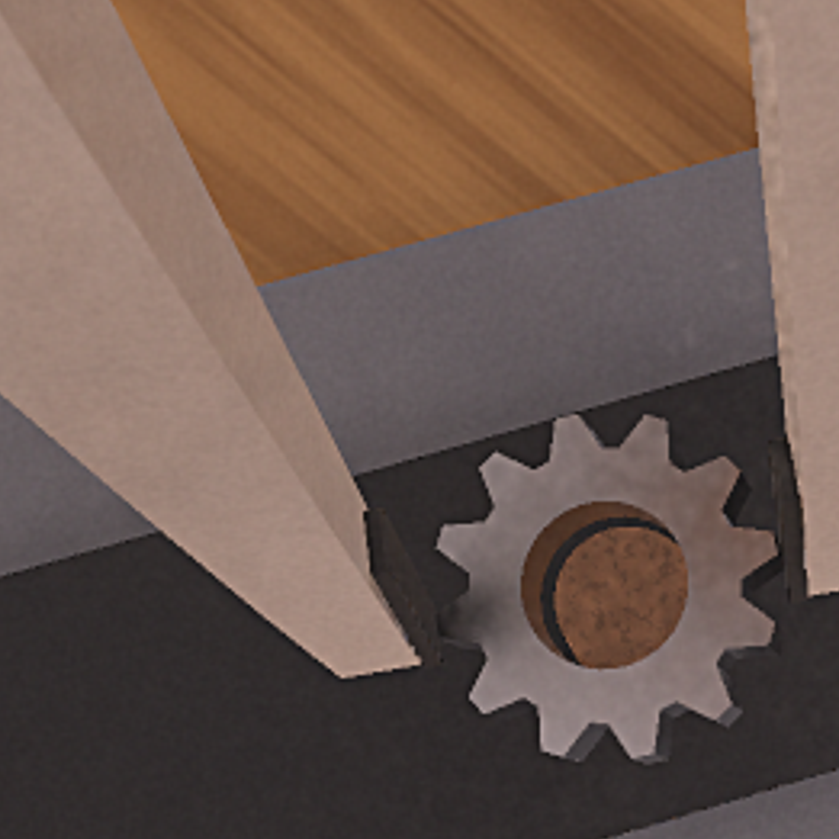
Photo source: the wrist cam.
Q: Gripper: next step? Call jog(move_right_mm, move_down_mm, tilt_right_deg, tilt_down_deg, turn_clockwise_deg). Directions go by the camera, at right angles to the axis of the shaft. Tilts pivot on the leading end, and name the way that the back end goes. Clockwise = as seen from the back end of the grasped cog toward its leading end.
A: jog(0.3, -1.5, 9, 1, 0)
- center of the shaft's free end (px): [628, 599]
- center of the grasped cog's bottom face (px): [621, 597]
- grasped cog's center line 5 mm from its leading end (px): [610, 589]
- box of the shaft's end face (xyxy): [555, 527, 702, 672]
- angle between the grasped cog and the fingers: 14°
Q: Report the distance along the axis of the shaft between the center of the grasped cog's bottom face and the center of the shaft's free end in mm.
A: Can't tell exactly when looking along the axis: roughly 2 to 24 mm. A look from the side would settle it.
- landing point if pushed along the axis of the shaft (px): [625, 616]
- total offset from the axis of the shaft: 1.5 mm
